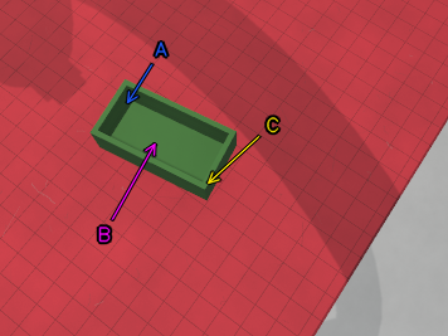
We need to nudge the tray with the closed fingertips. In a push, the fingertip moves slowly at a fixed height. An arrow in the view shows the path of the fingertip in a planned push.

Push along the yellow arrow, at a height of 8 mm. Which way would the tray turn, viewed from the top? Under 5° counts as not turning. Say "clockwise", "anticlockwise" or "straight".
clockwise
